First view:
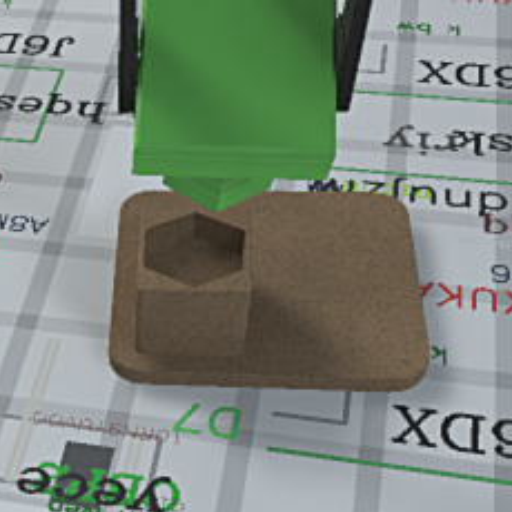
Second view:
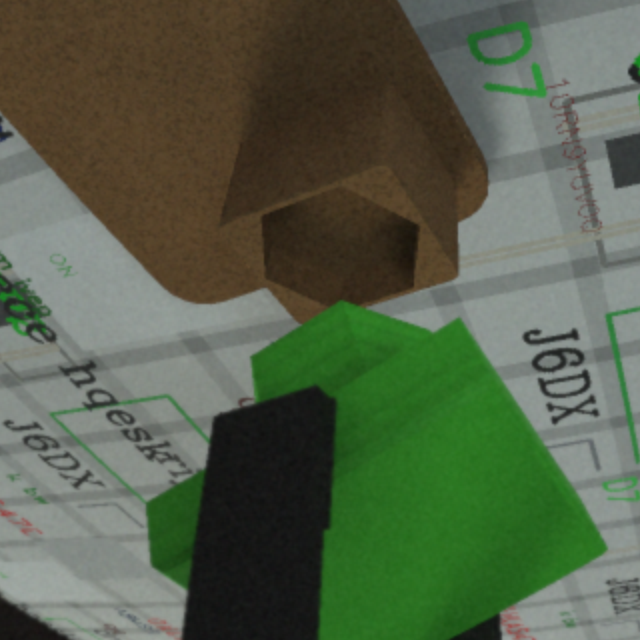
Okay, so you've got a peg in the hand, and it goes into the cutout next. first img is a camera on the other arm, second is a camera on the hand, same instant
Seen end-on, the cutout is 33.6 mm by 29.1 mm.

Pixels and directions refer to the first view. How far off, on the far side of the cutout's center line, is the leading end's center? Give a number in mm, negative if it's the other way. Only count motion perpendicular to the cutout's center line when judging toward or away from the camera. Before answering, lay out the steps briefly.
The first view: leading end at [217, 161], cutout at [194, 248]
The second view: leading end at [341, 378], cutout at [339, 253]
Let g be the gap along the axis, d the offset away from the first view's camera, and s the offset to the right in the first view
s ≈ 3.8 mm
In the first view it looks 22.4 mm out along the axis: 0.77 g + 0.64 d = 22.4
In the second view it looks 2.3 mm across the axis (right is positive): -0.86 d - 0.51 s = 2.3
Solving: g = 33.2 mm, d = -4.9 mm
=> -4.9
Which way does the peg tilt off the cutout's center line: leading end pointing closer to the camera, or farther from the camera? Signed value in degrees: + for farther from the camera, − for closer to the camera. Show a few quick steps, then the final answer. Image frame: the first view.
If it were straight, the peg would be seen about 55° from end-on
It's seen about 35° from end-on
Its back end leans 55 - 35 = 20° closer to the camera, so its leading end points farther from the camera
=> 20
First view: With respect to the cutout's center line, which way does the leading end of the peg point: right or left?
left
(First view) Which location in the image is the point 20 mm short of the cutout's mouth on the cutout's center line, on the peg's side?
[200, 190]
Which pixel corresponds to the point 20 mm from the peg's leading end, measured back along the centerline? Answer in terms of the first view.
[227, 113]
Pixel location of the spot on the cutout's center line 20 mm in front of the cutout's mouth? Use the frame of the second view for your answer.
[330, 335]
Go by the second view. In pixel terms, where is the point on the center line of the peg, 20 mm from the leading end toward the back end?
[372, 469]
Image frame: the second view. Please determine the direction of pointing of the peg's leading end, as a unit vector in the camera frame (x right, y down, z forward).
[-0.27, -0.54, 0.80]
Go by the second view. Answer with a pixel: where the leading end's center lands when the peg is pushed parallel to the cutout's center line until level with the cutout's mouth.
[354, 232]
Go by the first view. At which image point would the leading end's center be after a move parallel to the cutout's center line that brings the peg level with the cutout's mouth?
[207, 260]
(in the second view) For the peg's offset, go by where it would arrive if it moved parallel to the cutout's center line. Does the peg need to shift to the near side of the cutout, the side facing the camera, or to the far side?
far
